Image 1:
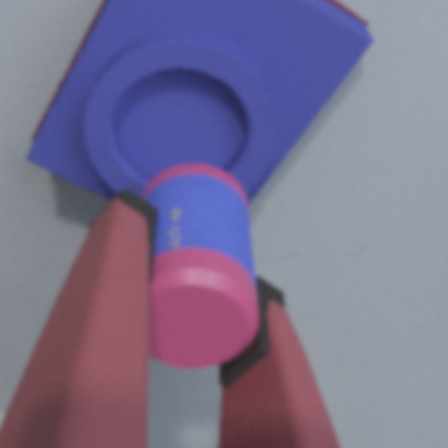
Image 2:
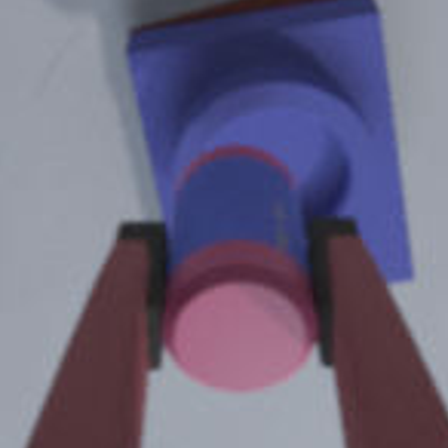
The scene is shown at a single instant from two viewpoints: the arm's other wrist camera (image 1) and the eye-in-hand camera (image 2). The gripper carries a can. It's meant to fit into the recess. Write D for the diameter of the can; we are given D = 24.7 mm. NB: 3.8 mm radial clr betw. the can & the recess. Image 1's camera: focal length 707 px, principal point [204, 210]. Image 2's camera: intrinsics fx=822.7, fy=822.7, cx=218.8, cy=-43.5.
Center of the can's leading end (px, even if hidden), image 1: [194, 206]
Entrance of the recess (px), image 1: [180, 135]
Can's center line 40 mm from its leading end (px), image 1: [191, 326]
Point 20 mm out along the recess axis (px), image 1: [177, 178]
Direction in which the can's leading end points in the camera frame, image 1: [0.00, -0.55, 0.83]
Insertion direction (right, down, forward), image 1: [0.00, -0.55, 0.83]
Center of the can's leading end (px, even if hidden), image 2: [236, 193]
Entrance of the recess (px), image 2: [276, 176]
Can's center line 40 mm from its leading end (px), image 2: [239, 336]
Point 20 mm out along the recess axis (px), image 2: [282, 230]
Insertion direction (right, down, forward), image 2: [0.00, -0.28, 0.96]
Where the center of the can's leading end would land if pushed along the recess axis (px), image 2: [235, 154]
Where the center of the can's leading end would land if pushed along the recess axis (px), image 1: [194, 172]

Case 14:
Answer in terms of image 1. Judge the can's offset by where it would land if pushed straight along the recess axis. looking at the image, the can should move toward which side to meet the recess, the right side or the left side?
the left side

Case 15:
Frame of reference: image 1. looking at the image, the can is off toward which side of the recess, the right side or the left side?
the right side

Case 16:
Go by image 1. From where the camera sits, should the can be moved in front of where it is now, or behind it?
in front
